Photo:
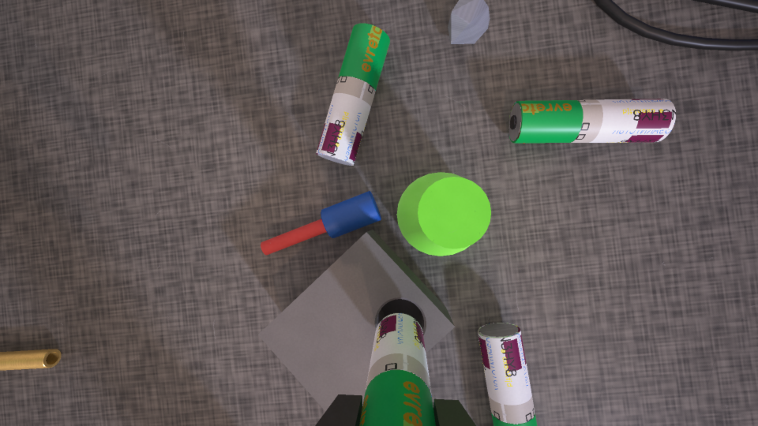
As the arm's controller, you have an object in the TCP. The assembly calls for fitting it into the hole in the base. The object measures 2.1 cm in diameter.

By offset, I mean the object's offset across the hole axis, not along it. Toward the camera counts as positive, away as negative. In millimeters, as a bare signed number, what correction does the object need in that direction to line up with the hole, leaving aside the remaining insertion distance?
3
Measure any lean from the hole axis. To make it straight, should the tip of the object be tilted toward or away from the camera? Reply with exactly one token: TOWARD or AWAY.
AWAY
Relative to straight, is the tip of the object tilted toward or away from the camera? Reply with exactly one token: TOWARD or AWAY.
TOWARD
